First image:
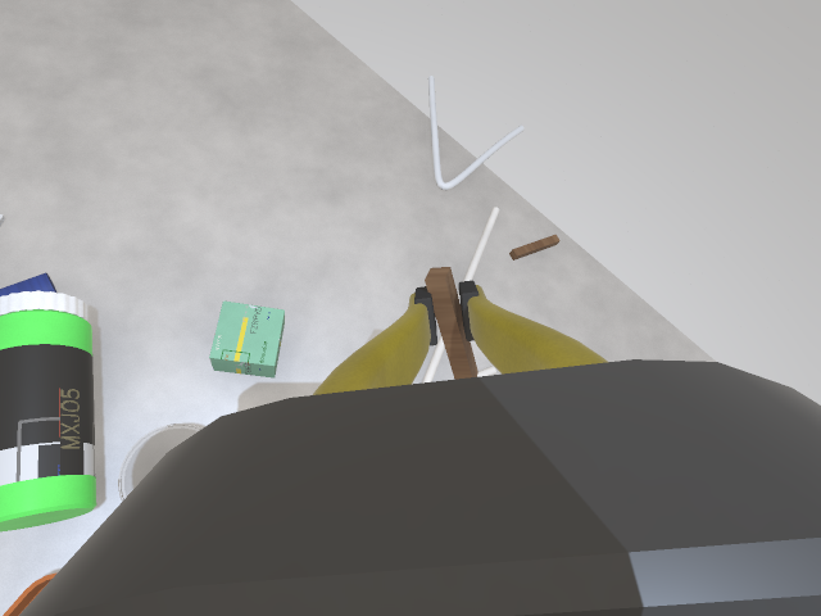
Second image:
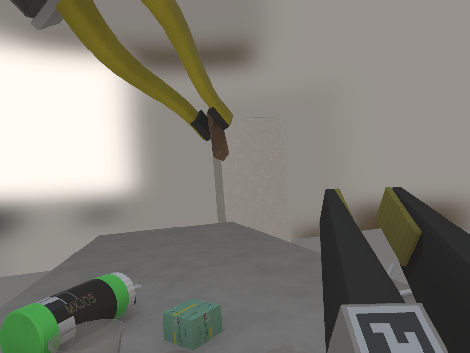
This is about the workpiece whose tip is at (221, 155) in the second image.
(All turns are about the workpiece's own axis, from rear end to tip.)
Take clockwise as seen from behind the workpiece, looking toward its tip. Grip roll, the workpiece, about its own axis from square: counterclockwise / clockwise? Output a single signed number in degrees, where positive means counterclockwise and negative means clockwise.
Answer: -19

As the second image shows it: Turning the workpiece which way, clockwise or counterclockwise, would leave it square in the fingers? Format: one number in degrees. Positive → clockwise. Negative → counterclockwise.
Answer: 19
